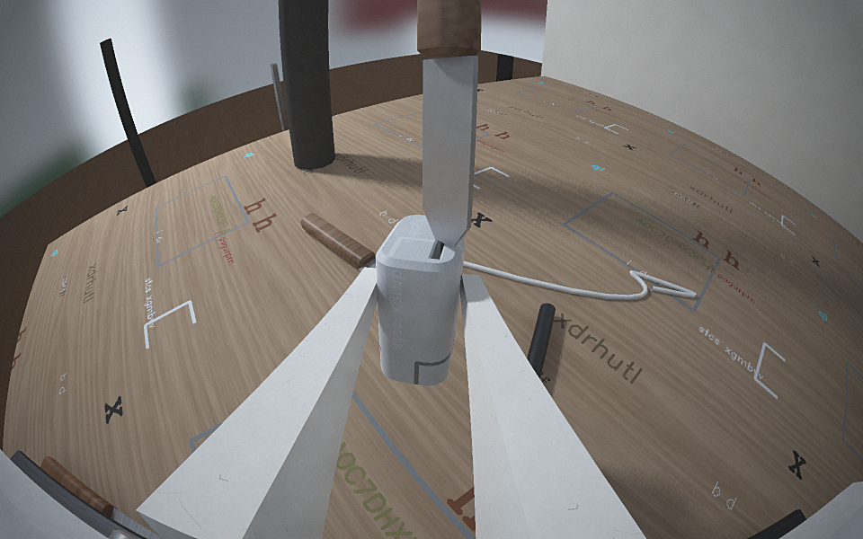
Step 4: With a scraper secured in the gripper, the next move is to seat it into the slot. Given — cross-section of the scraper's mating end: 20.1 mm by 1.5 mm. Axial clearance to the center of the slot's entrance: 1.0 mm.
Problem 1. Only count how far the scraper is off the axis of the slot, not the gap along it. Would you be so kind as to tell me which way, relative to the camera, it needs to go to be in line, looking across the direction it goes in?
Away from the camera
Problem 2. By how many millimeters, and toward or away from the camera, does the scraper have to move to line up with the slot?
2.5 mm away from the camera.
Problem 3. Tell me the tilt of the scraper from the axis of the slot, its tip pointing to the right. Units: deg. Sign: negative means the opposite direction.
2
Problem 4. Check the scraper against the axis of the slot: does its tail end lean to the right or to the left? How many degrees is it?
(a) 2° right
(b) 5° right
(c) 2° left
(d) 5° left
c
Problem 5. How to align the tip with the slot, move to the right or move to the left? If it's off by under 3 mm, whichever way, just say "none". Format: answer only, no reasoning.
none
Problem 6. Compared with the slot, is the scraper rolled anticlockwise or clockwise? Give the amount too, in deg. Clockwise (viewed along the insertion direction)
46° anticlockwise
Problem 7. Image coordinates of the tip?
(444, 242)
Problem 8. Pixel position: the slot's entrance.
(440, 242)
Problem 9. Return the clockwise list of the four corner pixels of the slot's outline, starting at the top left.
(441, 228), (449, 229), (439, 258), (430, 257)
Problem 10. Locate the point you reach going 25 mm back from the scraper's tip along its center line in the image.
(446, 156)
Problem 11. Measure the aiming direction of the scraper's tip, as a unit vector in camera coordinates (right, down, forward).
[-0.01, 0.88, 0.47]
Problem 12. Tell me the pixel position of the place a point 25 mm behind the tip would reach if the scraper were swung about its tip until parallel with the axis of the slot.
(449, 157)
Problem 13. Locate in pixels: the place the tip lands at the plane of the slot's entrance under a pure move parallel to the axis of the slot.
(444, 245)
